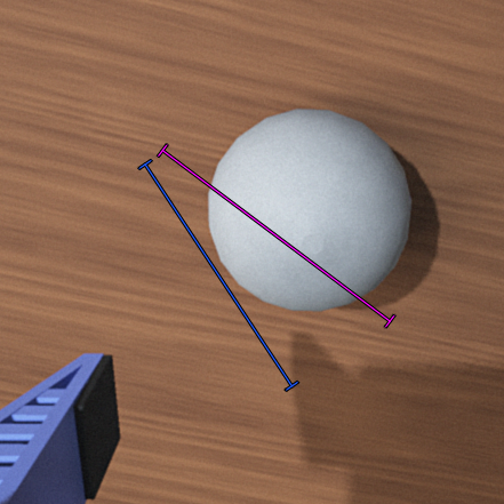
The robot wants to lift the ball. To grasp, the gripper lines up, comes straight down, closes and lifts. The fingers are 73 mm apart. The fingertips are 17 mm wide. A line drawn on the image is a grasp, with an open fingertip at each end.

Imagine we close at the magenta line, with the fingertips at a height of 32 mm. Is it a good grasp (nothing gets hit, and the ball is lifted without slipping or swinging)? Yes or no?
Yes
